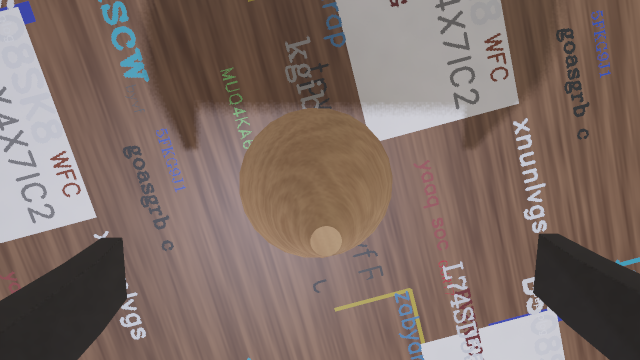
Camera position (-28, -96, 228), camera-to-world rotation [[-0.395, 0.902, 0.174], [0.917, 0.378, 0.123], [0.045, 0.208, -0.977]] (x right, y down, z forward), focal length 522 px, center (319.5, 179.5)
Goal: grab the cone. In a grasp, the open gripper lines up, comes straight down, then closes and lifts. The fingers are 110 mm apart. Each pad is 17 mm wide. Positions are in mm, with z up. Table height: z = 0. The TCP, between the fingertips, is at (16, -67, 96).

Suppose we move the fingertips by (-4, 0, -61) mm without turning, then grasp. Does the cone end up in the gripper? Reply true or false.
true

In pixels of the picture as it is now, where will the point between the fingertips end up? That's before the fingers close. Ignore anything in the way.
(326, 198)
